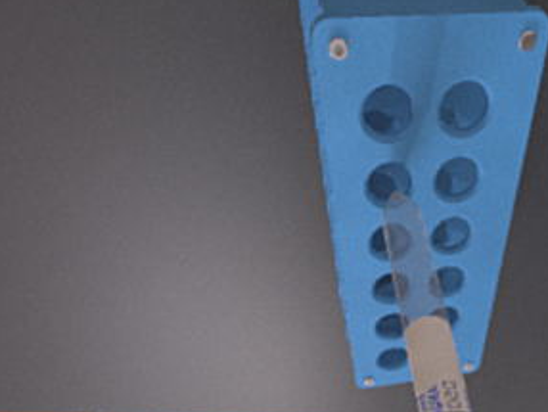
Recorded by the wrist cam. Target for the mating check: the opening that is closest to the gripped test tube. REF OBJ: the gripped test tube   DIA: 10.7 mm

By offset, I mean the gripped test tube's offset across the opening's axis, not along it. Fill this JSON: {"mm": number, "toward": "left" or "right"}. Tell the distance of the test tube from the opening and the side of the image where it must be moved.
{"mm": 1, "toward": "left"}
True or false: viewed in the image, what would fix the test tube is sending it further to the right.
False
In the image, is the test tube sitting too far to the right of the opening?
Yes
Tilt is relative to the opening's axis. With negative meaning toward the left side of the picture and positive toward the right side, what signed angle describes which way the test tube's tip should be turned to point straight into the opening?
-2°
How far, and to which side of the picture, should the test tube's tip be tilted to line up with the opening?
2° to the left
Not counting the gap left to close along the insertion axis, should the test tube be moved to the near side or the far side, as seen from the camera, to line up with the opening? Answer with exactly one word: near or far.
near
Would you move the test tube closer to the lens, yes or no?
Yes
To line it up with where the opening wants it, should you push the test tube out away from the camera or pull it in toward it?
Pull in
